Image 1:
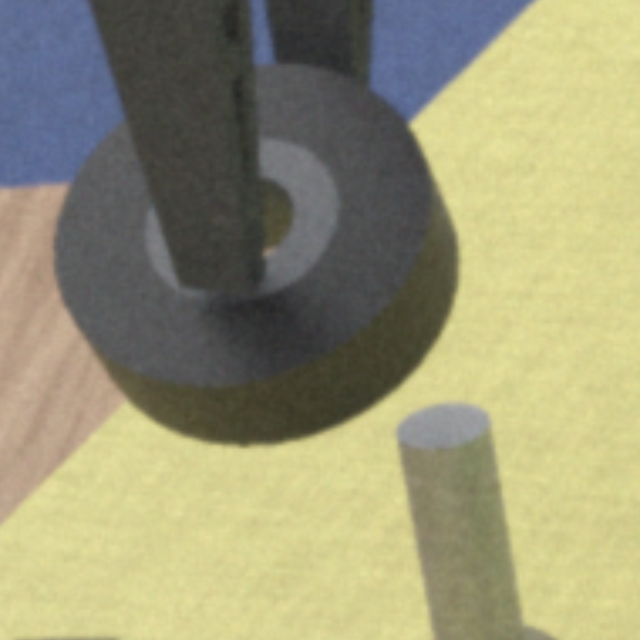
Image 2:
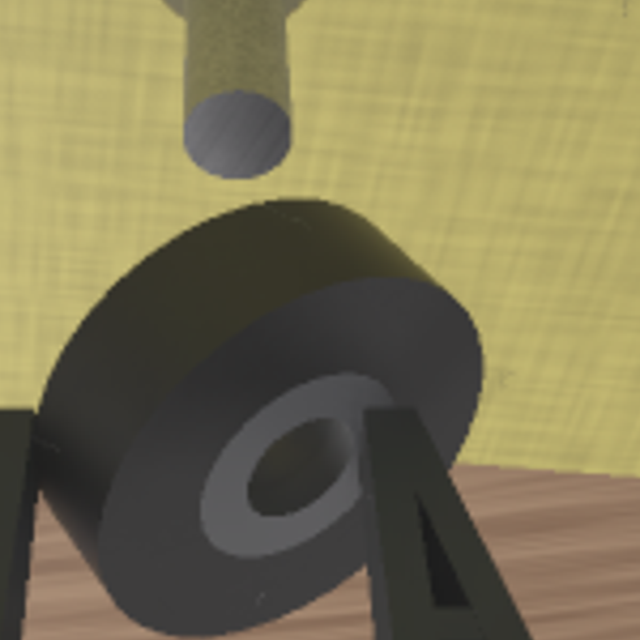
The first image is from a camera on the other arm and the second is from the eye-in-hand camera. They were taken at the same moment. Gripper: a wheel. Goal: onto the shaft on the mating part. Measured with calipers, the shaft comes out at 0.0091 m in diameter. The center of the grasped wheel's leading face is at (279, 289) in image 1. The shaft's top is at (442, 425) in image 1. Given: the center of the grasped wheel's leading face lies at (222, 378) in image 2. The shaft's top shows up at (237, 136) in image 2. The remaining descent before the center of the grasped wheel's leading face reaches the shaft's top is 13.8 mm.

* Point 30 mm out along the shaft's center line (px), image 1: (392, 137)
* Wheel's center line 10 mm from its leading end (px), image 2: (287, 453)
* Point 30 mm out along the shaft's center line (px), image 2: (242, 400)
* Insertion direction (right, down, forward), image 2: [0.00, -0.70, 0.72]
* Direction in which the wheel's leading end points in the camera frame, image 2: [-0.51, -0.57, 0.64]
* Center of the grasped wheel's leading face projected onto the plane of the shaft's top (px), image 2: (221, 267)
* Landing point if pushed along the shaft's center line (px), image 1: (305, 416)

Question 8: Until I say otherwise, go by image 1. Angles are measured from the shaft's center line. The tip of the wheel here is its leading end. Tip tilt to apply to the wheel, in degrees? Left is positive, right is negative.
+9°

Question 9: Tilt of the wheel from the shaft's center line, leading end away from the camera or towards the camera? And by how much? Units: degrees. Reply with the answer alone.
29° away

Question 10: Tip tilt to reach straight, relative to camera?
29° toward the camera.

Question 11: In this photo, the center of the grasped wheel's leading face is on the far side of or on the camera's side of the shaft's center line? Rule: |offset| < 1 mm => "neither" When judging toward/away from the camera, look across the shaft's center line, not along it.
Far side

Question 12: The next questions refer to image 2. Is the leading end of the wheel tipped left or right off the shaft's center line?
Left

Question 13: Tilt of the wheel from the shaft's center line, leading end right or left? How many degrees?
31° left
